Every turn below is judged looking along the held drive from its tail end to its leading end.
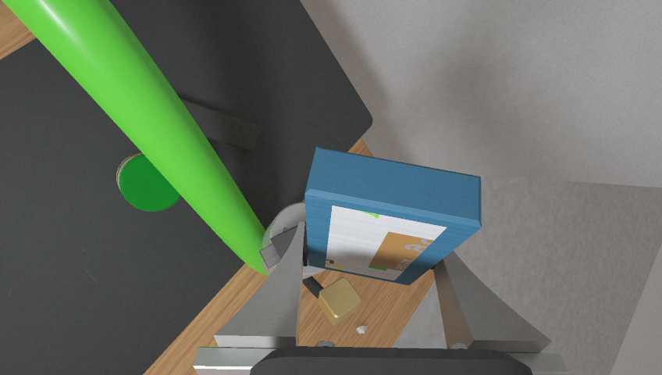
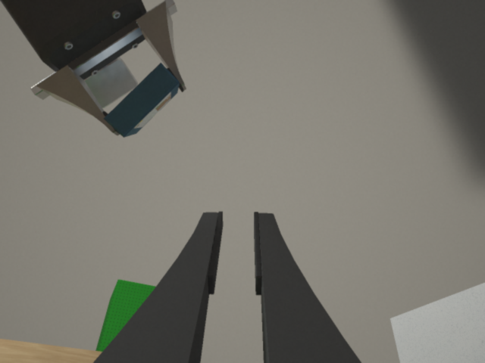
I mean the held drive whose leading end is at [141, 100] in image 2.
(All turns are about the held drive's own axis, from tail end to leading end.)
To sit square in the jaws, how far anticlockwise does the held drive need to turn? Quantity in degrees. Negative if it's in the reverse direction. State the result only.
10

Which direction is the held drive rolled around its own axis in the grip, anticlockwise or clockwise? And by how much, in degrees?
Clockwise, 10°
